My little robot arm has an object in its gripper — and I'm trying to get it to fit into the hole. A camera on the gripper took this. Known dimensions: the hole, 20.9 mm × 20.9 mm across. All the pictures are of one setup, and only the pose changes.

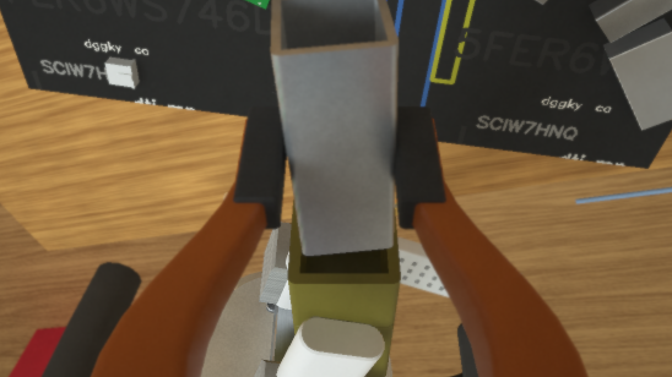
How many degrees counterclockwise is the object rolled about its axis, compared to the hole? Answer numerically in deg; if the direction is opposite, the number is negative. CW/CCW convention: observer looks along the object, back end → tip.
5
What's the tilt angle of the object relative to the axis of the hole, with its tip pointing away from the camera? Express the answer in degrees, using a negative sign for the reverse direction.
-3
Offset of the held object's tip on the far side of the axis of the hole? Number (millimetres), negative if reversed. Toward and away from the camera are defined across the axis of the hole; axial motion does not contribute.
-2.8
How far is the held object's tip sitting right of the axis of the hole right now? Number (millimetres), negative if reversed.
0.1
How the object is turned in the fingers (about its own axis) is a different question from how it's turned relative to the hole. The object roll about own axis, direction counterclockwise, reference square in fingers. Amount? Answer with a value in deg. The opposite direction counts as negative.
5

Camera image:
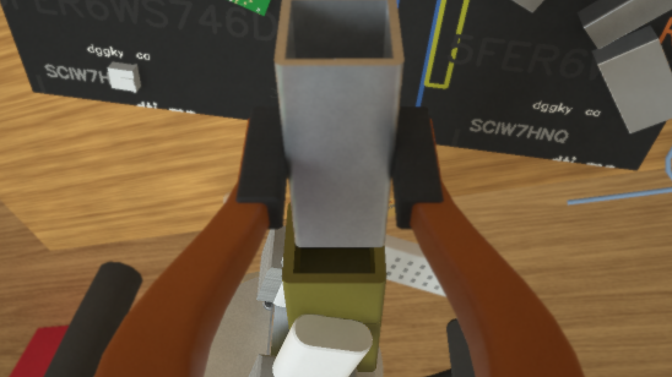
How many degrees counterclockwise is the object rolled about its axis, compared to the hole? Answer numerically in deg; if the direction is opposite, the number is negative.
0
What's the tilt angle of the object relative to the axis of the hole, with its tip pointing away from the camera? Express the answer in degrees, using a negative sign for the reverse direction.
2
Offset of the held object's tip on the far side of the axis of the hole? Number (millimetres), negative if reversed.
-6.2
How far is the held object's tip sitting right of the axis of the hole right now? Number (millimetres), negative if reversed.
1.4
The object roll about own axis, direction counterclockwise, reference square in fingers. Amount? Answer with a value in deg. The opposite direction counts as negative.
0

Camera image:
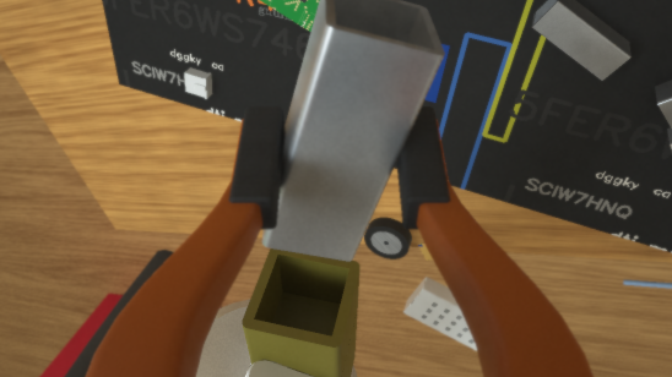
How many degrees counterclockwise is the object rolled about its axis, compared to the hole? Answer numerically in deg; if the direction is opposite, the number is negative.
14
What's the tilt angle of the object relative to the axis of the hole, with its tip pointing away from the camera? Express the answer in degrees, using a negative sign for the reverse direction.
-6
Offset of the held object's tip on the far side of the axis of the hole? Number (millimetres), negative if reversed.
-2.6
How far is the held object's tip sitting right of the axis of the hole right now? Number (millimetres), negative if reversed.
2.4
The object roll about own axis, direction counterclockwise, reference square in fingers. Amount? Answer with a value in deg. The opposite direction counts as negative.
2

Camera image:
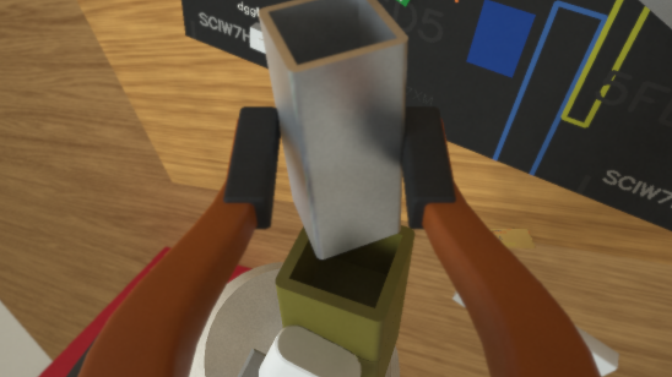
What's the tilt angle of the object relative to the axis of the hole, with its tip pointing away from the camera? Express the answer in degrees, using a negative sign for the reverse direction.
-1
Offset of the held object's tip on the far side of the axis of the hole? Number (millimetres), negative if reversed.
5.6
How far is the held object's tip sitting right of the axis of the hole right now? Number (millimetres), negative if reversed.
-0.7
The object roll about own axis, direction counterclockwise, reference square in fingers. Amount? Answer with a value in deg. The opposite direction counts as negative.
21

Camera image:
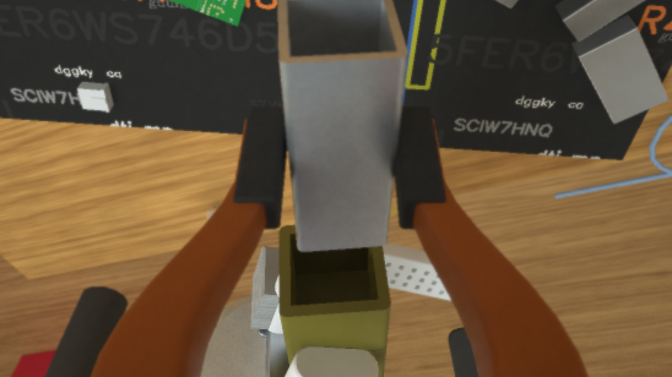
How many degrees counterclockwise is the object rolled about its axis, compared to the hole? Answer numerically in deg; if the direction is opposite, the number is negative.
1
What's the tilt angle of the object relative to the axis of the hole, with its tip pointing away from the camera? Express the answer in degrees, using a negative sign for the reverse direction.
0
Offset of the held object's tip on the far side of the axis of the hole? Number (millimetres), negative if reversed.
2.8
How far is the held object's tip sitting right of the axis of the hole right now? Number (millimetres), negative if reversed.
2.2
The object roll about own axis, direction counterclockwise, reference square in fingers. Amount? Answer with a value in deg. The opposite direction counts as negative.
5
